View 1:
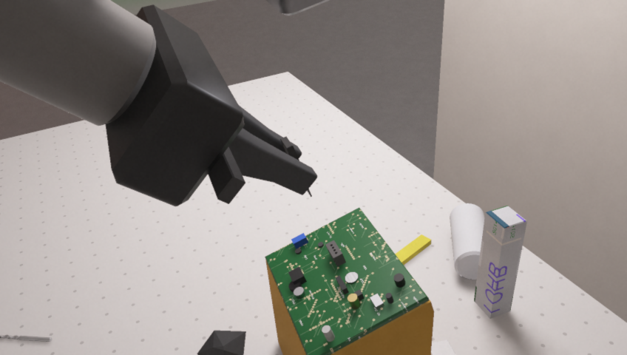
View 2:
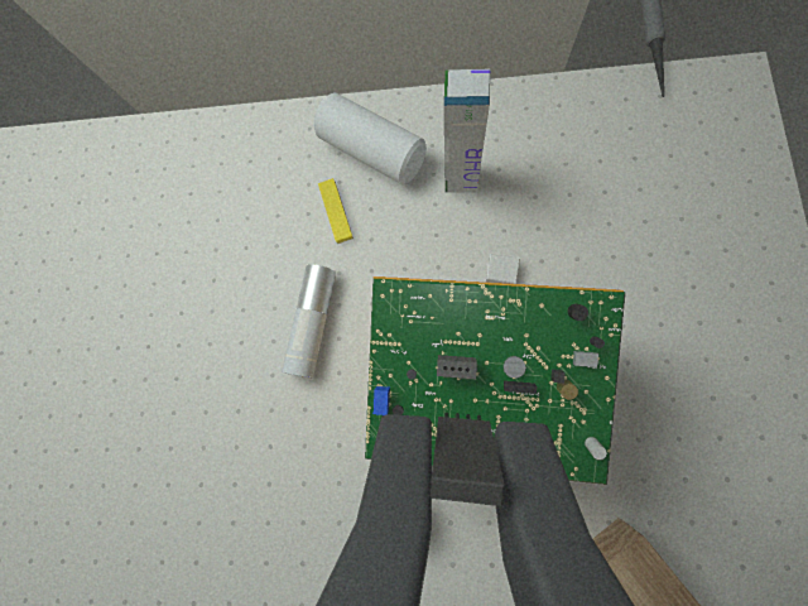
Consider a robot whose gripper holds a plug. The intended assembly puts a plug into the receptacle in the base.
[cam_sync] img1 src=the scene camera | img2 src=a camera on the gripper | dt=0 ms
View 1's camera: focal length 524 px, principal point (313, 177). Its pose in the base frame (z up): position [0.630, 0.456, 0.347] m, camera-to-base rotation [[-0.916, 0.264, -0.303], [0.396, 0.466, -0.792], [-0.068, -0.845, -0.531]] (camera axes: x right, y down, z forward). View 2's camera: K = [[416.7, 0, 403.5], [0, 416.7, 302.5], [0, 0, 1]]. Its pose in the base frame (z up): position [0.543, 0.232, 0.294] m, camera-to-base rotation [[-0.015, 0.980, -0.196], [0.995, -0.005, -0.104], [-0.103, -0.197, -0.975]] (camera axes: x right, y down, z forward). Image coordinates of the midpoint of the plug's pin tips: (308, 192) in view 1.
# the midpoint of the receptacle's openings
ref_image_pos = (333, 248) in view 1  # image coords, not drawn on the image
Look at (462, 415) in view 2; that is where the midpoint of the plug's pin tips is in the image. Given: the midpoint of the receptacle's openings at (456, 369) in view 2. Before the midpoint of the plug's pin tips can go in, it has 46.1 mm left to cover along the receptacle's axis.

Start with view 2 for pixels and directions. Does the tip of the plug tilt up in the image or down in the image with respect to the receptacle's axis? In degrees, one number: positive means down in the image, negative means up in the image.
0
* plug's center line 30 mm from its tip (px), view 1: (289, 149)
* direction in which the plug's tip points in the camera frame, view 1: [0.32, 0.75, 0.58]
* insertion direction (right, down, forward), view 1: [0.32, 0.75, 0.58]
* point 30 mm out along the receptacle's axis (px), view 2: (457, 394)
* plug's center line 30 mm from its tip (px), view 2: (466, 478)
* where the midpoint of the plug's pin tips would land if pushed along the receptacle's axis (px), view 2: (460, 369)
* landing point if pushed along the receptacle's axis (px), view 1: (334, 250)
